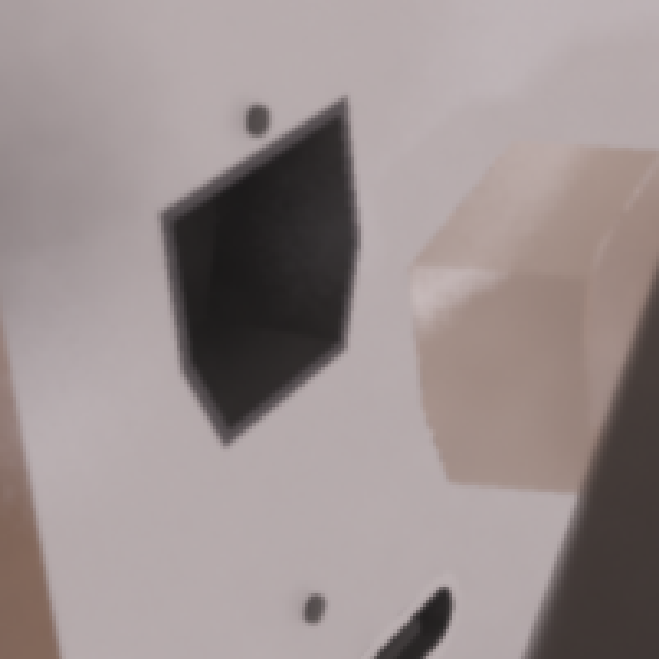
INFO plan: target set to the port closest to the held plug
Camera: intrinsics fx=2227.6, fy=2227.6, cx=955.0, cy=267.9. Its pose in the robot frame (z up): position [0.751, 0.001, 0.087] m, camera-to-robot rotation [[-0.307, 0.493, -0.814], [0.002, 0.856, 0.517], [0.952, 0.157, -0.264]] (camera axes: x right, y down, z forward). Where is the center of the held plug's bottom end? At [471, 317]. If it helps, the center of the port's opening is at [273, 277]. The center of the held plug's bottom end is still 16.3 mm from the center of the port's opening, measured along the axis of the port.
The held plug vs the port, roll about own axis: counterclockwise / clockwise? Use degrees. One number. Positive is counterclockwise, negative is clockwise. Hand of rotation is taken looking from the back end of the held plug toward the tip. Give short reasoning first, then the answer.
Across its tip, its midline runs from [461, 198] to [481, 430]
Matched to the port, that would run from [461, 198] to [481, 430]
So it's rolled about 0°
=> 0
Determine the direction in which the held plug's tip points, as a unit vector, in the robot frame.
[0.18, 0.00, -0.98]
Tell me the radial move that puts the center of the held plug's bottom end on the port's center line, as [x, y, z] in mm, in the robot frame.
[-4.5, 2.9, 0.0]
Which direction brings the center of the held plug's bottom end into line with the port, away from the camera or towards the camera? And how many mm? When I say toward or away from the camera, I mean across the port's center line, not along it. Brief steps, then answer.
Tip at [471, 317], port at [273, 277]
Gap along the axis ≈ 16.3 mm
Pushed straight in, it lands at [223, 272]
Its miss has a component of 50.3 px towards the camera
Scale that way ≈ 9.44 px/mm
Offset = 50.3 / 9.44 = 5.3 mm
=> Away, 5.3 mm
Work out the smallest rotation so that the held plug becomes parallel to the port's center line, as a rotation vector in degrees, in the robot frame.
[0, 10, 0]
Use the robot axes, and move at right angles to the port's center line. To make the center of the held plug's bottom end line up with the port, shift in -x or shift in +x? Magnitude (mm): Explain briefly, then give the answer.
Move down in the image ≈ -0.2 mm, along [0.59, 0.81, 0.00]
Move away from the camera ≈ 5.3 mm, along [-0.81, 0.59, 0.00]
x: -0.2 × 0.59 + 5.3 × -0.81 = -4.4 mm
=> -x, 4.4 mm
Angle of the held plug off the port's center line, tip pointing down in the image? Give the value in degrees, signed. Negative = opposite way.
6
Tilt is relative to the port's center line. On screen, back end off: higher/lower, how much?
Higher, 6°
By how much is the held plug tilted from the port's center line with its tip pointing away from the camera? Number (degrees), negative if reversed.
-8
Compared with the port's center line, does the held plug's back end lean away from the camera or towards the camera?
Away
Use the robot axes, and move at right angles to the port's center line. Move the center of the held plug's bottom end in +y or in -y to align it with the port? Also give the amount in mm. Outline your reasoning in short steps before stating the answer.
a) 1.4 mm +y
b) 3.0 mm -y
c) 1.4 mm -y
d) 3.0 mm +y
Move down in the image ≈ -0.2 mm, along [0.59, 0.81, 0.00]
Move away from the camera ≈ 5.3 mm, along [-0.81, 0.59, 0.00]
y: -0.2 × 0.81 + 5.3 × 0.59 = 3.0 mm
=> d
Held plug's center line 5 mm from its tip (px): [557, 323]
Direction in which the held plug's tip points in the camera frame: [-0.99, -0.07, 0.11]
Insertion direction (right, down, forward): [-0.95, -0.16, 0.26]
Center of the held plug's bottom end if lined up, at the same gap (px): [514, 320]
